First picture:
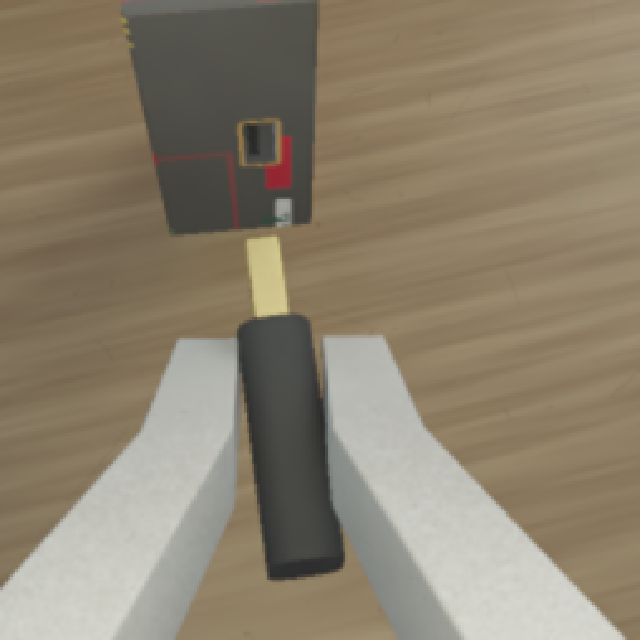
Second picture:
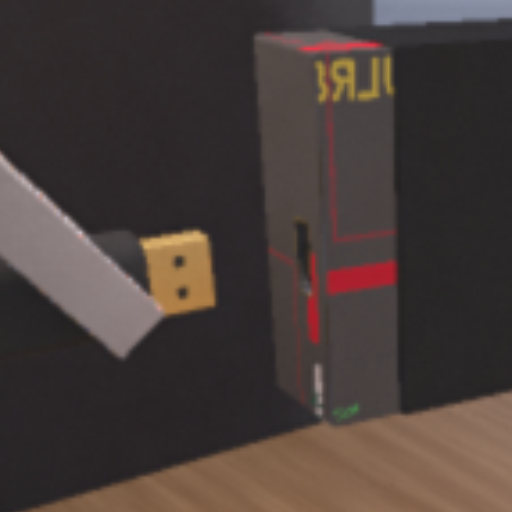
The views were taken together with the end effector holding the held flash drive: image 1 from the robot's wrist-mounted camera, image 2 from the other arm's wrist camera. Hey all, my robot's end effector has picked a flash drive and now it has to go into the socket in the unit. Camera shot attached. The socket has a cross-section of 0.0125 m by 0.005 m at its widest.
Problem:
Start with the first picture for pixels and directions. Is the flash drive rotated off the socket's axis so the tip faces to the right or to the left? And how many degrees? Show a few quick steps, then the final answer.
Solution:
Tip at (262, 253)
30 mm back along its center line: (291, 463)
If it were straight, that would be at (281, 463)
The difference has a component of 9.2 px to the right
At about 7.64 px/mm, that's 9.2 / 7.64 = 1.2 mm
Its rear end leans asin(1.2 / 30) = 2° that way, so its tip points to the left
Answer: Left, 2°

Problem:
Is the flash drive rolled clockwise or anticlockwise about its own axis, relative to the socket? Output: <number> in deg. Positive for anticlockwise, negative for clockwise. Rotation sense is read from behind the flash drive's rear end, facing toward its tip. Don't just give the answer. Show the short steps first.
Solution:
Across its tip, its midline runs from (246, 255) to (278, 251)
Matched to the socket, that would run from (246, 255) to (278, 251)
So it's rolled about 0°
Answer: 0
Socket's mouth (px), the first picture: (260, 143)
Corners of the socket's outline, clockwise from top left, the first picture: (241, 123), (276, 120), (277, 162), (244, 165)
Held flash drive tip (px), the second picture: (206, 268)
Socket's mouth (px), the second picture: (303, 257)
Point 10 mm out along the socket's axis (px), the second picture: (251, 265)
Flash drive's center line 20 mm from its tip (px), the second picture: (93, 289)
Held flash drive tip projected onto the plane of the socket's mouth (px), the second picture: (300, 254)
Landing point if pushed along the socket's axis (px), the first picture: (252, 143)
